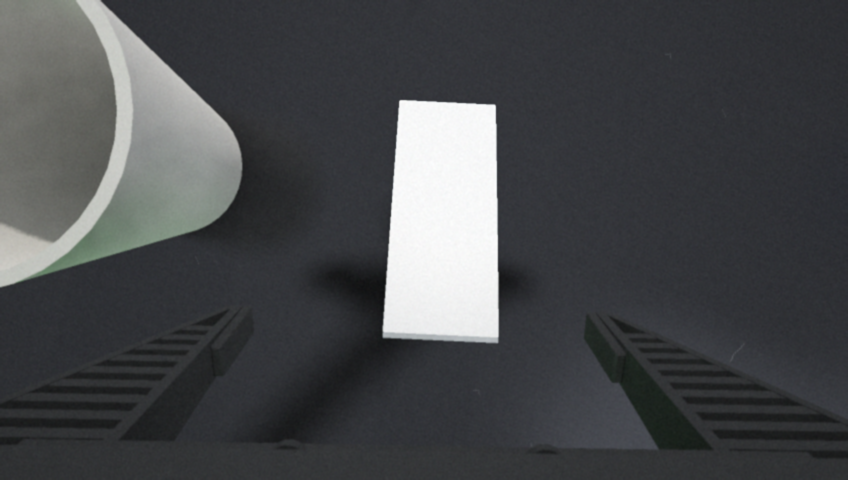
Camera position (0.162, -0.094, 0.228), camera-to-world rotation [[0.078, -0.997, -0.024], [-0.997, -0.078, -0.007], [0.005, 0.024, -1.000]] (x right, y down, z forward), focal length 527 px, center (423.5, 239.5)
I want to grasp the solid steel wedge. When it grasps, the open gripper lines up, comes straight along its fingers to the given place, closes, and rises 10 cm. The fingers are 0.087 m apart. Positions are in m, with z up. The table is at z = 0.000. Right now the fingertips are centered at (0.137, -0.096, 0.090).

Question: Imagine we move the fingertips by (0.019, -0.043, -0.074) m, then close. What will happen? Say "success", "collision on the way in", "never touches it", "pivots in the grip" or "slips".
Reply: collision on the way in

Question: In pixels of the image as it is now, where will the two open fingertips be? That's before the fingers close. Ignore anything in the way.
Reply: (423, 248) and (639, 252)

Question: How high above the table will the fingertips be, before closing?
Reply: 0.016 m

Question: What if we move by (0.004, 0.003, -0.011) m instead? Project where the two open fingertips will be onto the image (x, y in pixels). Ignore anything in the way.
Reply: (257, 297) and (565, 302)

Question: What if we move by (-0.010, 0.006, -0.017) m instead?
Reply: (249, 341) and (543, 346)
